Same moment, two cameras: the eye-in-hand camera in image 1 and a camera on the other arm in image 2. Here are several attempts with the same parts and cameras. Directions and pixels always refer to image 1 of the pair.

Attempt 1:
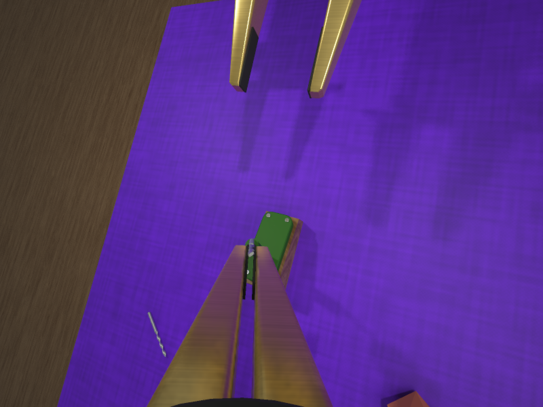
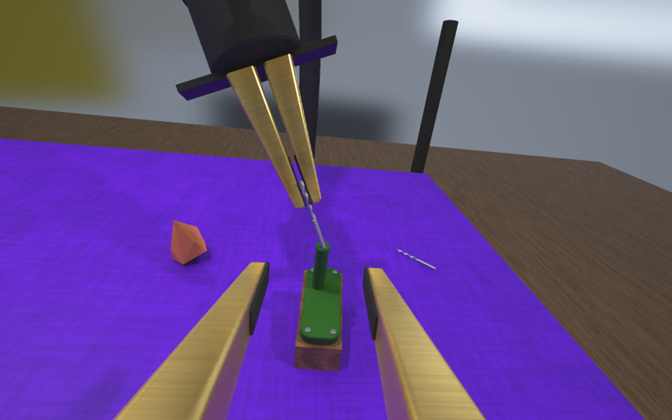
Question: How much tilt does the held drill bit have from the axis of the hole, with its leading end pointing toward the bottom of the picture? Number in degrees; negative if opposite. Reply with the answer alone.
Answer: -26.0
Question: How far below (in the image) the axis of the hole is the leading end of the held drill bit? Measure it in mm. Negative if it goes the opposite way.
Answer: -3.3
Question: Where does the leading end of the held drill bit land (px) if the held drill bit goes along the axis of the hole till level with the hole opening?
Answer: x=252, y=240

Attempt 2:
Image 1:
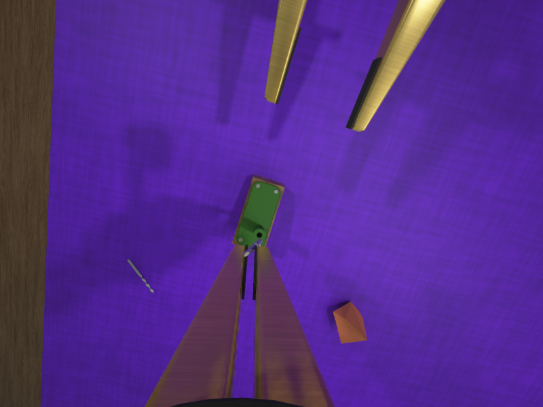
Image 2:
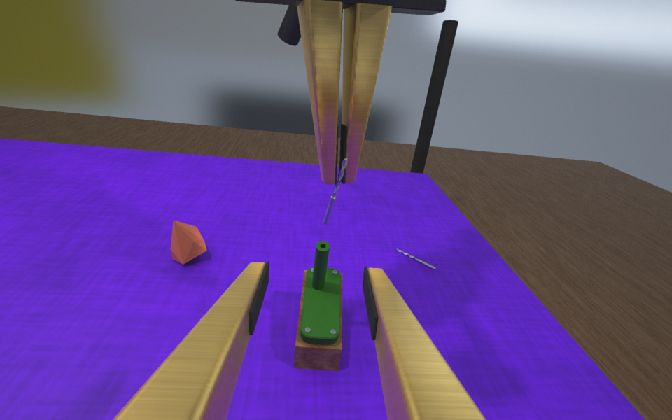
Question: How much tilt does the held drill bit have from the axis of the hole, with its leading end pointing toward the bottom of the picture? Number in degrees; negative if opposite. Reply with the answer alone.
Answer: 0.3
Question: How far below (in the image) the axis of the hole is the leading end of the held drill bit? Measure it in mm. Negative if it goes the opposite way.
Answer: 1.7
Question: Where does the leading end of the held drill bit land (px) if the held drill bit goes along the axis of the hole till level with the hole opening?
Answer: x=259, y=237
